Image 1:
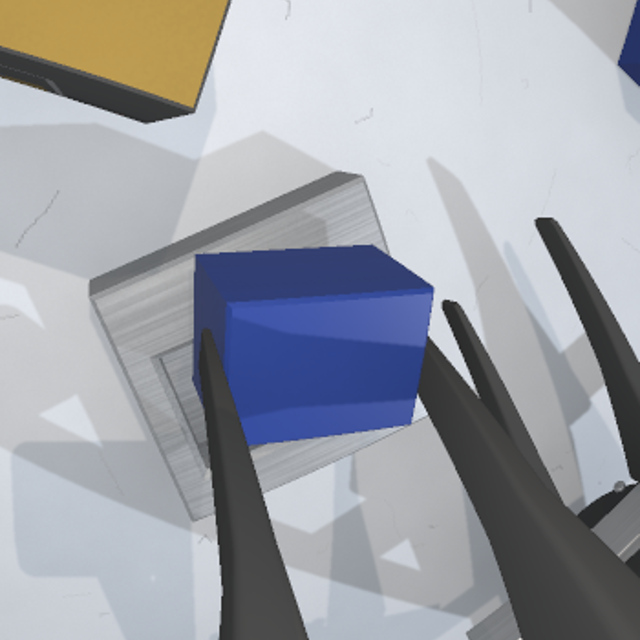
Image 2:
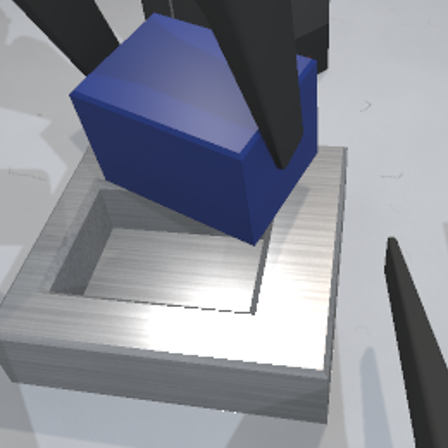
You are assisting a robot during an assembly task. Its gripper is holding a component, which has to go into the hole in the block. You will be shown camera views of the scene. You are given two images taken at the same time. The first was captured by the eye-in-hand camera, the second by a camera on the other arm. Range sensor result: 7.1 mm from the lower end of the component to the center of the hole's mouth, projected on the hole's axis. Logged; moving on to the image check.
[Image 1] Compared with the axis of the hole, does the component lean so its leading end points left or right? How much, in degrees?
Left, 3 deg

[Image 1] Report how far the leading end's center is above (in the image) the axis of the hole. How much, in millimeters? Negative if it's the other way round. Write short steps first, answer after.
Leading end at (282, 312), hole at (269, 382)
Gap along the axis ≈ 7.1 mm
Pushed straight in, it lands at (275, 305)
Its miss has a component of 78.3 px up in the image
Scale that way ≈ 3.58 px/mm
Offset = 78.3 / 3.58 = 21.9 mm
So: 21.9

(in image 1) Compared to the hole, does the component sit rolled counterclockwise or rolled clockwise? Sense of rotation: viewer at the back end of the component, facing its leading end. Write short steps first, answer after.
Across its leading end, its midline runs from (196, 318) to (362, 305)
Matched to the hole, that would run from (202, 347) to (359, 276)
So it's rolled about 22° clockwise
So: Clockwise

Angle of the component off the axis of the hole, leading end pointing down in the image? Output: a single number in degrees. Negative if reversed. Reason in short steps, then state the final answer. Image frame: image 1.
Leading end at (282, 312)
30 mm back along its center line: (325, 365)
If it were straight, that would be at (320, 349)
The difference has a component of 16.6 px down in the image
At about 4.5 px/mm, that's 16.6 / 4.5 = 3.7 mm
Its back end leans asin(3.7 / 30) = 7° that way, so its leading end points up in the image
So: -7
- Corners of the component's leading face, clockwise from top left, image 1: (197, 256), (367, 247), (355, 360), (195, 375)
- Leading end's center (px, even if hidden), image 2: (211, 168)
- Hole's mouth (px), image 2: (164, 238)
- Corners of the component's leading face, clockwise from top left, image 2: (177, 107), (313, 156), (253, 244), (111, 181)
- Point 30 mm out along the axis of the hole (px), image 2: (142, 148)
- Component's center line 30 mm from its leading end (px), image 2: (193, 85)
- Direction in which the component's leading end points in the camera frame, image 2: [0.10, 0.62, 0.78]
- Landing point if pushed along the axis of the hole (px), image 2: (214, 187)
